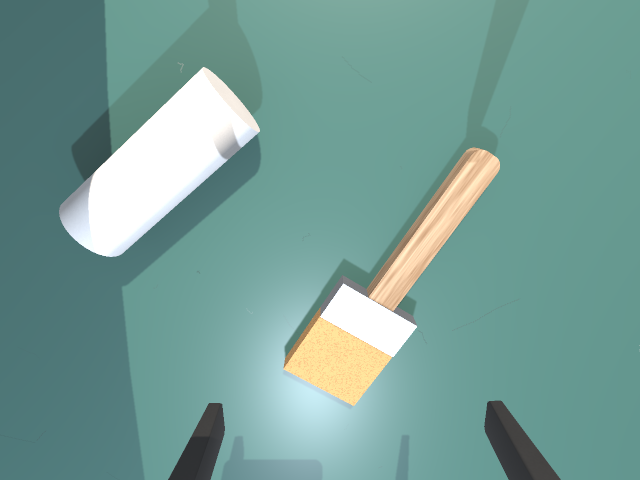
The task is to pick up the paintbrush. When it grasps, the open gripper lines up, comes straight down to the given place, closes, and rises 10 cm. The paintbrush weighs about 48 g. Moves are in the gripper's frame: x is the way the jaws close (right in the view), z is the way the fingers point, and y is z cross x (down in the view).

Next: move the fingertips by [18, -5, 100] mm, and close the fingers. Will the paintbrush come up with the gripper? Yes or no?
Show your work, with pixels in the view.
Open fingertips: [290, 294] and [456, 292]
Their height above the table: 6 mm
Way in: clear.
The fingers overlap it by 7 mm from their tips.
Width at the pads: 51 mm
Once gripped, the pads press on it about 20° from head-on.
Weight: about 48 g
Center of mass: [376, 304], 9 mm horizontally from the middle of where it's gripped
The pads can hold that.
Answer: Yes

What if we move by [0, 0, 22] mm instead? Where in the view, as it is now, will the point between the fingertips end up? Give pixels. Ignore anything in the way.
[350, 380]

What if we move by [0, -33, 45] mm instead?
[348, 289]
